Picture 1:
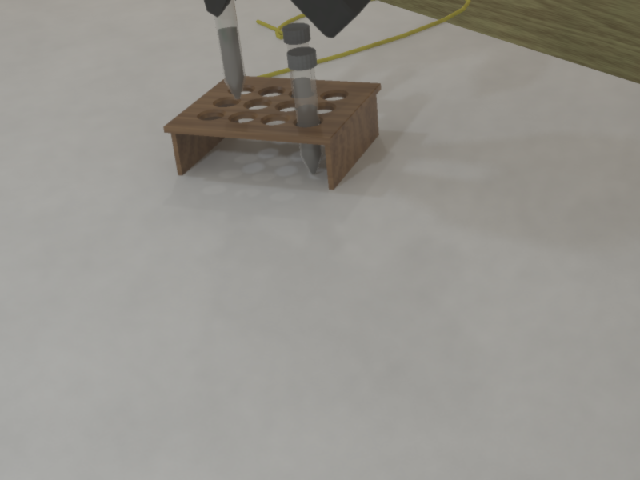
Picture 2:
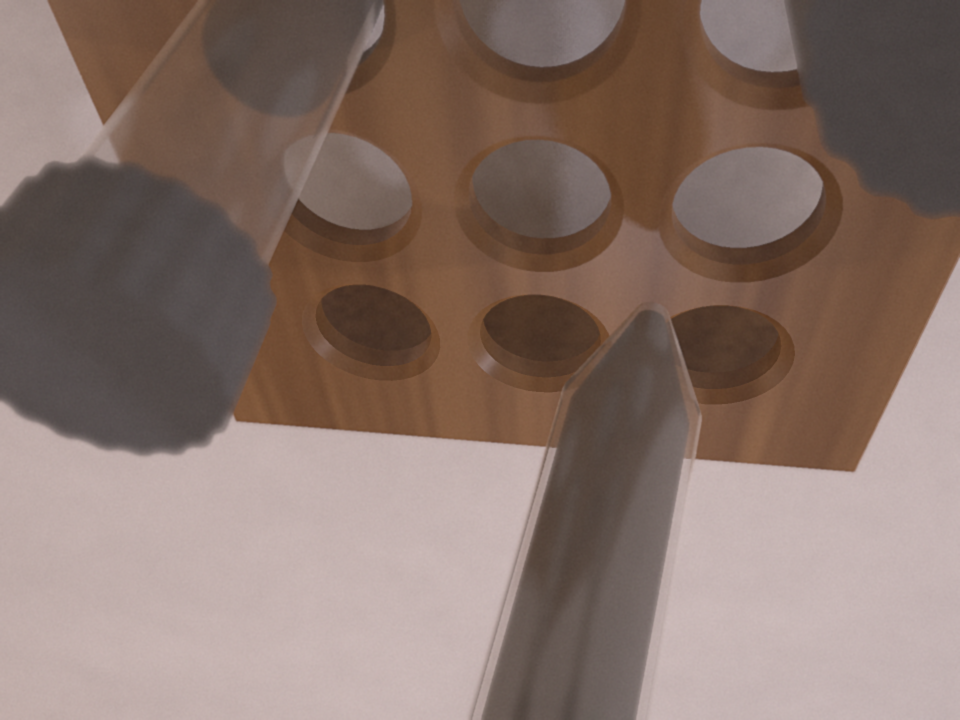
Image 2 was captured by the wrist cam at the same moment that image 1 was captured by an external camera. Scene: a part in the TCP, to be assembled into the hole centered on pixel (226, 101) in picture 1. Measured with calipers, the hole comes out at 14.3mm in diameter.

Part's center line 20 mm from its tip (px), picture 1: [232, 64]
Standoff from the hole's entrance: 7 mm
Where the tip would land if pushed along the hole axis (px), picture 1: [239, 110]

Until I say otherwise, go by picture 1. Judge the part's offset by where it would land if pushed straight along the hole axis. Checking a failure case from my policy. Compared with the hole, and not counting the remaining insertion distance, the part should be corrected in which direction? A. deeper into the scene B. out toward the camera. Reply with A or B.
A
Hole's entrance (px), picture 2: [538, 346]
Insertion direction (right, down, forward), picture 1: [0.09, 0.87, 0.48]
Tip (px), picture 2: [652, 312]

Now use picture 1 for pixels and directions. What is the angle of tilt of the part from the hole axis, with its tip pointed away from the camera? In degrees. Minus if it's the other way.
-11

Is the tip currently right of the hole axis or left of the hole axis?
Right

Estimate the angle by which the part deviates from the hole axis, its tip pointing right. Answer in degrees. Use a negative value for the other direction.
1

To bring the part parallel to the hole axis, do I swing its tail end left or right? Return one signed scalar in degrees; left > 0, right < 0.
-1
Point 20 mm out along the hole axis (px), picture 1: [222, 69]
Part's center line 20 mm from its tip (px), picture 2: [610, 493]
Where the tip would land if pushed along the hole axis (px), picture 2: [652, 261]
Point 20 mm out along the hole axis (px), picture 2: [520, 491]
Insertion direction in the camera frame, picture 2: [0.14, -0.75, 0.65]
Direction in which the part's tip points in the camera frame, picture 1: [0.13, 0.94, 0.30]
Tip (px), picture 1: [238, 98]
